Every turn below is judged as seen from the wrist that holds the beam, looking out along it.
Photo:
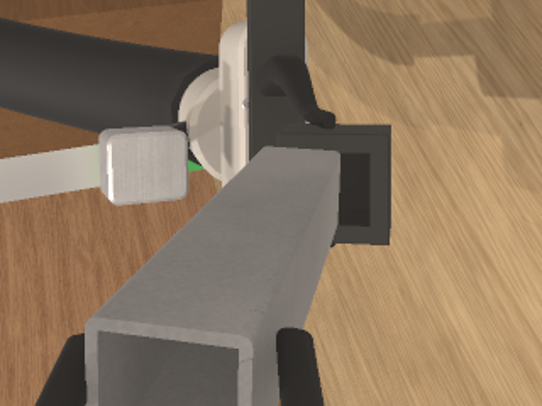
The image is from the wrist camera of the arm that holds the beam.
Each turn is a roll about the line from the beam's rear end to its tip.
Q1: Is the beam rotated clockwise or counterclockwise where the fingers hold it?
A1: clockwise
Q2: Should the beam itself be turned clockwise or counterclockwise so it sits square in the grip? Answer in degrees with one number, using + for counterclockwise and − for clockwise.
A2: 3
